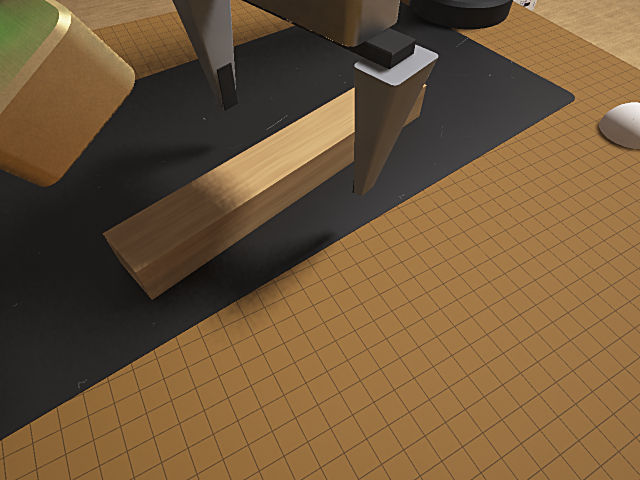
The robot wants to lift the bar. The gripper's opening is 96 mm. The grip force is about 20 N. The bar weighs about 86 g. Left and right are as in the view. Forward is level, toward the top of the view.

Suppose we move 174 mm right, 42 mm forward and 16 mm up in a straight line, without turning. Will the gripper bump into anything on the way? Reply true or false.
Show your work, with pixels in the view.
Path of the gripper's tip: (289, 144) to (595, 77)
Height above the table: 27 mm to 43 mm
Nothing is in the way.
Answer: false
